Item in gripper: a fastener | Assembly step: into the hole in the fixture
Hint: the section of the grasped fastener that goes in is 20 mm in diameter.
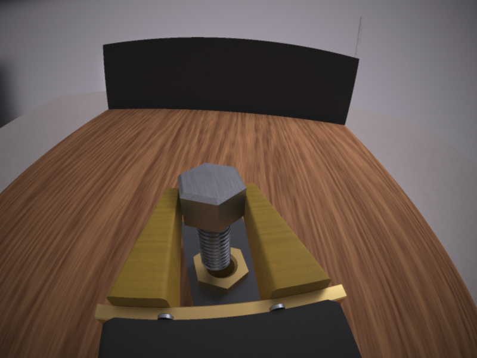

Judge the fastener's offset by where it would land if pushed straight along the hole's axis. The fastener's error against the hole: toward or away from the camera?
Toward

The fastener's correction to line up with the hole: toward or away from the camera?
Away

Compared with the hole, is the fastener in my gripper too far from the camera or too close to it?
It's too close to the camera.

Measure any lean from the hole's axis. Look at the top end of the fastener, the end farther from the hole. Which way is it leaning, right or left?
Left

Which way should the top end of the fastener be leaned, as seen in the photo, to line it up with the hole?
Right

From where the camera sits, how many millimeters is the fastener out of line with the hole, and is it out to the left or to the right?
3.1 mm, to the left

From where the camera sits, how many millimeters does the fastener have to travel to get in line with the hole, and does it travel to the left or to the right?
3.1 mm, to the right
